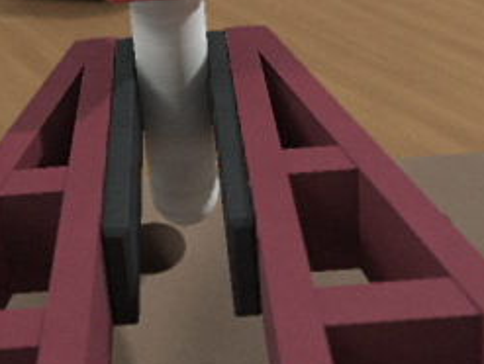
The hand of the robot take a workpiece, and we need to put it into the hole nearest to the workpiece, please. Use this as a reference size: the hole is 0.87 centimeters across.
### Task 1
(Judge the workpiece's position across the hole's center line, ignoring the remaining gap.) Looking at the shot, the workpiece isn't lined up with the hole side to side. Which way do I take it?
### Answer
Left
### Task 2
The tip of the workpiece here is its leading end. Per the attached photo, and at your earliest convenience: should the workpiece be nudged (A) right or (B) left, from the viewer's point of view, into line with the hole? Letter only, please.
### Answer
B
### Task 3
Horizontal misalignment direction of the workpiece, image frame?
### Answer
right
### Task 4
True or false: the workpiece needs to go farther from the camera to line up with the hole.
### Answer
True
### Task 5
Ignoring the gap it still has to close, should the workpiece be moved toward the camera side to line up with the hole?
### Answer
No
